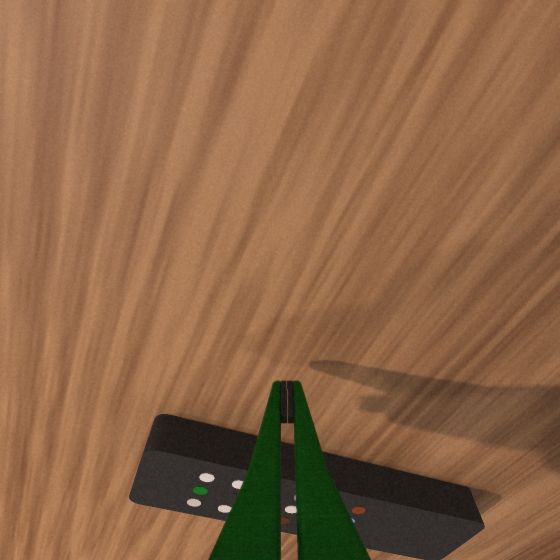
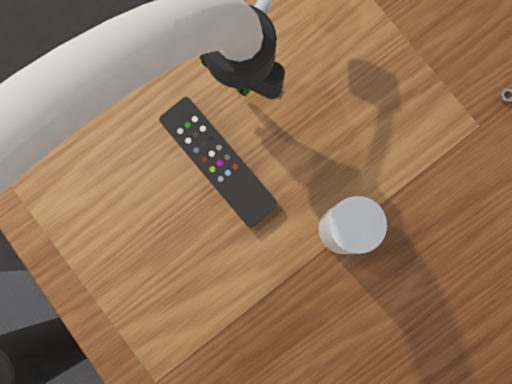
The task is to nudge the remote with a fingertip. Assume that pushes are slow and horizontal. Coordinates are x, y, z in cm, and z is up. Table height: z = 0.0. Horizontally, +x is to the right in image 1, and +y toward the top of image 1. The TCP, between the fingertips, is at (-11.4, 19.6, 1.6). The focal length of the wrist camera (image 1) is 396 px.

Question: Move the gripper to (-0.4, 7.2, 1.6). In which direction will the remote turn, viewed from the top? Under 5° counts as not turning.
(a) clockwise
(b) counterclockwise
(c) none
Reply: a

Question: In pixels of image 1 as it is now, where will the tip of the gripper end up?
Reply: (479, 536)

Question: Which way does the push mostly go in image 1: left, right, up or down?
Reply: right

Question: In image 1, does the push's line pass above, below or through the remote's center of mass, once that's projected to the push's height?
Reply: Above it

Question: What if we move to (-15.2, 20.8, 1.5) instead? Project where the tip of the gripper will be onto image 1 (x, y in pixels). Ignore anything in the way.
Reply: (189, 361)

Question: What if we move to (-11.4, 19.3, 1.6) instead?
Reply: (286, 390)
